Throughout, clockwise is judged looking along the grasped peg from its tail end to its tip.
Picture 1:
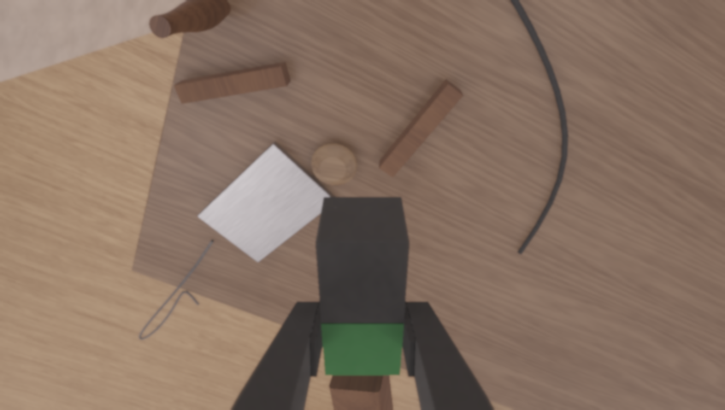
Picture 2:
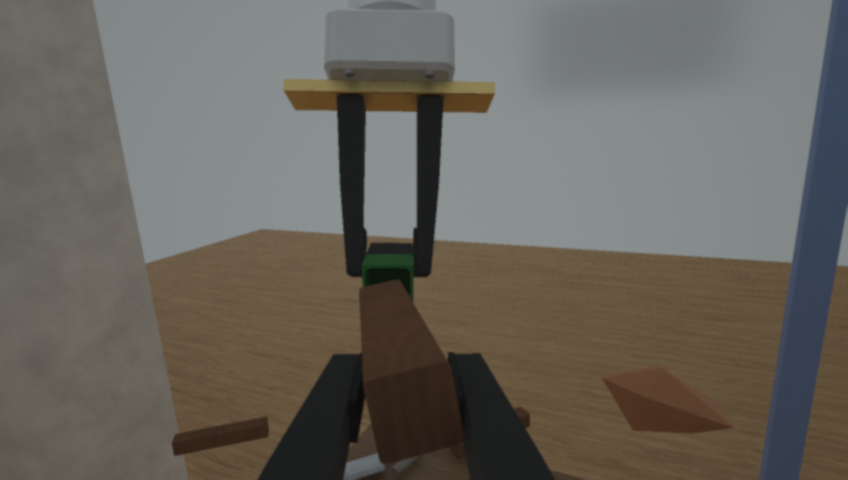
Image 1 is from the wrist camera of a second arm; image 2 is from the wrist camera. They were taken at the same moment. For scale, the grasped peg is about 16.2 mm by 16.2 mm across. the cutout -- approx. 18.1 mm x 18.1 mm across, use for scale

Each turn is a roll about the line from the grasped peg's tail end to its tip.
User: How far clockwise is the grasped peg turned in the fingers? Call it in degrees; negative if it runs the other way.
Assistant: -12
